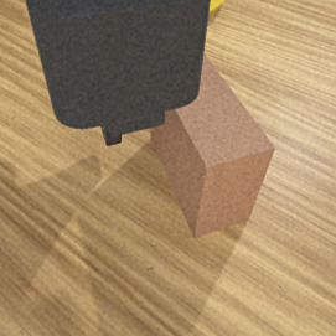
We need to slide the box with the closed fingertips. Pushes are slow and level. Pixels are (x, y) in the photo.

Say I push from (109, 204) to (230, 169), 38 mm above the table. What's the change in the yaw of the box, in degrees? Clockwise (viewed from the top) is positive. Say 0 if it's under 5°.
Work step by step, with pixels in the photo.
In the photo, it goes mostly right.
The center of mass is at (199, 142). Projected to the push's height, it's at (202, 124).
The push's line passes below the center of mass.
Pushing right, below the center of mass, turns it counterclockwise.
Answer: -27
